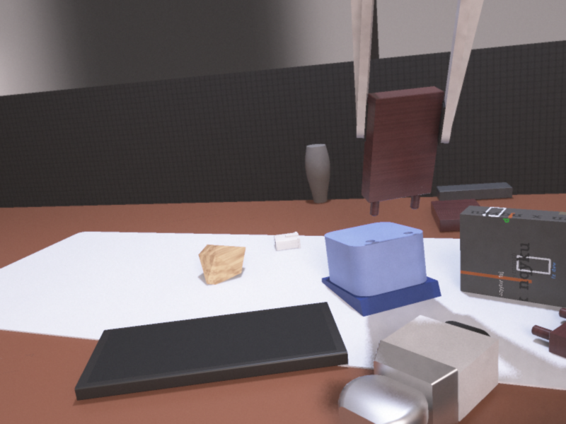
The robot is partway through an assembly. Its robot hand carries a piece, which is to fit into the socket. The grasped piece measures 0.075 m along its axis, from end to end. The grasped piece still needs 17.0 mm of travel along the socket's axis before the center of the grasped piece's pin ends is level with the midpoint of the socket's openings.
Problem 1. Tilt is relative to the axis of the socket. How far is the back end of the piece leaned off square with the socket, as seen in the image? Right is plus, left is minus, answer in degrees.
9°
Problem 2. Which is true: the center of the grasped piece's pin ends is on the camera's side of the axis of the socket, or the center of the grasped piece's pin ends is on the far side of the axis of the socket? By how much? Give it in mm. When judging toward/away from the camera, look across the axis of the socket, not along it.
Hard to tell from this view: somewhere between 9.0 mm to the camera's side and 3.0 mm to the far side. I'd look again from closer, or from another side.
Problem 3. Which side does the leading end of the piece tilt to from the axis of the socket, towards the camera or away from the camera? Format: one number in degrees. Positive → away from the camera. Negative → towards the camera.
19
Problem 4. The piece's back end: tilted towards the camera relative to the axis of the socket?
yes
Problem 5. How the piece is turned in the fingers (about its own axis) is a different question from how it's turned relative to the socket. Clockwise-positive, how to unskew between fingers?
+28°
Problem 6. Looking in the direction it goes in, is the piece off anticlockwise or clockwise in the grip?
anticlockwise
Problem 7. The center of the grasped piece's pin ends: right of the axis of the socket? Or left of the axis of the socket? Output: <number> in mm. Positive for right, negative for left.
4.6
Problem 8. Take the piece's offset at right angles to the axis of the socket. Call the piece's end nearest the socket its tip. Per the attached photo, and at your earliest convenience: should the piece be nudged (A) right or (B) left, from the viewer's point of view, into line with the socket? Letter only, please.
B
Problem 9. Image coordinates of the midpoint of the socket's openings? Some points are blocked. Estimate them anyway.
[389, 237]
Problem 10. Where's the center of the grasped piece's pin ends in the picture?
[394, 211]
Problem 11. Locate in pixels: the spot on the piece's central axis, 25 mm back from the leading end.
[398, 174]
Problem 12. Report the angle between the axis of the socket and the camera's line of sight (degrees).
77
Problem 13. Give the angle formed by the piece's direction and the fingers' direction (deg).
0
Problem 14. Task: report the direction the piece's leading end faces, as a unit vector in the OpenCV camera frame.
[0.02, 0.87, 0.50]
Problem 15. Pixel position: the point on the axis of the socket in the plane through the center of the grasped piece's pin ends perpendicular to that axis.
[386, 210]
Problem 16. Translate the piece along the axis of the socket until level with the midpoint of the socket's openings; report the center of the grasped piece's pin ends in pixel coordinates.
[397, 237]
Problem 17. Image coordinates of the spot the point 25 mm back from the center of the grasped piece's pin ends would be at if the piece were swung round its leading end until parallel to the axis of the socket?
[390, 171]
